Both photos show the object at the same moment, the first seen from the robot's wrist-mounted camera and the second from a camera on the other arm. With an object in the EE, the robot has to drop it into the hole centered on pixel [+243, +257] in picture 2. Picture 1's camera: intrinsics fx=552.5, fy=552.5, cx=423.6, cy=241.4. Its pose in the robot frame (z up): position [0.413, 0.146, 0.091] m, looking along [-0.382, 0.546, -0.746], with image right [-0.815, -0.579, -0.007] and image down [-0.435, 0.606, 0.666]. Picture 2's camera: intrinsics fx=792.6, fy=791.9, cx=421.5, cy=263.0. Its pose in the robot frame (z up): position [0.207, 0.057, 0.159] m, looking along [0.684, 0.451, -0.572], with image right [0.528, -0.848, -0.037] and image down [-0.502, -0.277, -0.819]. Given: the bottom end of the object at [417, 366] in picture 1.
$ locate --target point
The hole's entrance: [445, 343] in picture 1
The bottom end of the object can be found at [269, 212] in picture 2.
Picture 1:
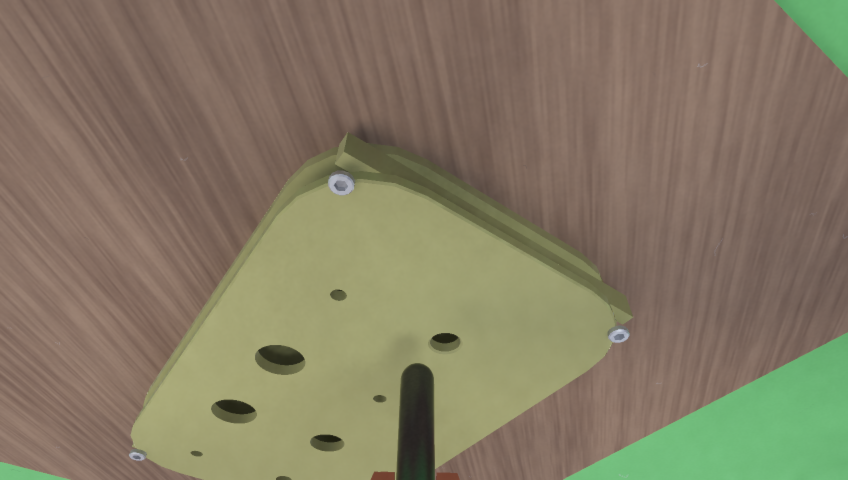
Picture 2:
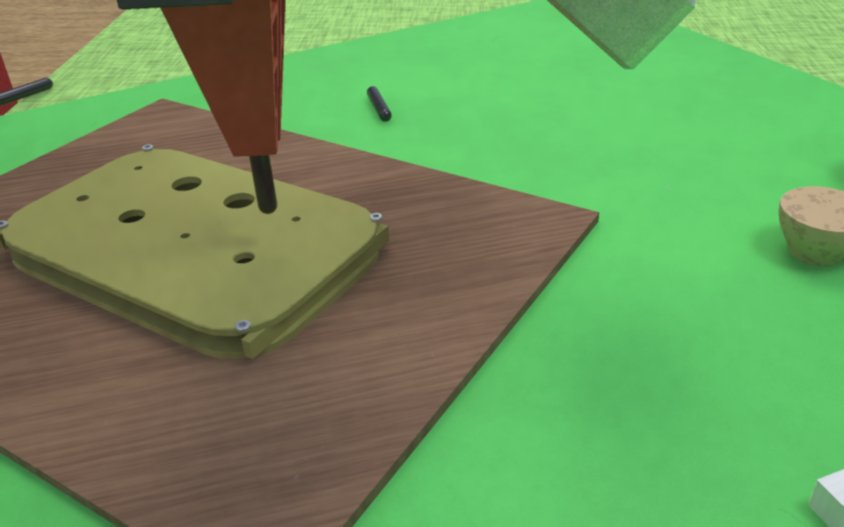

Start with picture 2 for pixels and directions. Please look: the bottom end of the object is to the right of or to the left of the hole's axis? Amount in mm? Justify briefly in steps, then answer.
Tip at [269, 212], hole at [243, 257]
Gap along the axis ≈ 12.7 mm
Pushed straight in, it lands at [274, 245]
Its miss has a component of 32.4 px to the right
Scale that way ≈ 3.11 px/mm
Offset = 32.4 / 3.11 = 10.4 mm
So: Right, 10.4 mm
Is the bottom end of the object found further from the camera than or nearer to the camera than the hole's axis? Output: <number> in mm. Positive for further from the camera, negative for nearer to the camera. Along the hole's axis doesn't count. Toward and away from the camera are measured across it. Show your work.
Picture 2: tip at [269, 212], hole at [243, 257]
Picture 1: tip at [417, 366], hole at [445, 343]
Let g be the gap along the axis, d the offset away from picture 2's camera, and s the offset to the right in picture 2
s ≈ 10.4 mm
In picture 2 it looks 12.5 mm out along the axis: 0.84 g + 0.54 d - 0.01 s = 12.5
In picture 1 it looks -5.3 mm across the axis (right is positive): -0.99 d - 0.16 s = -5.3
Solving: g = 12.6 mm, d = 3.7 mm
So: 3.7
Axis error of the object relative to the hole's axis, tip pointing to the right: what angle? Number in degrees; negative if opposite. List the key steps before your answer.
Tip at [269, 212]
20 mm back along its center line: [259, 157]
If it were straight, that would be at [259, 157]
The difference has a component of 0.0 px to the left
At about 3.31 px/mm, that's 0.0 / 3.31 = 0.0 mm
Its back end leans asin(0.0 / 20) = 0° that way
So: 0
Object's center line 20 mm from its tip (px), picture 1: [415, 469]
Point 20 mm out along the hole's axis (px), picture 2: [233, 204]
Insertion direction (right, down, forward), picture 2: [0.04, 0.82, 0.57]
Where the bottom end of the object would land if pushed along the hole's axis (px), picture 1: [418, 315]
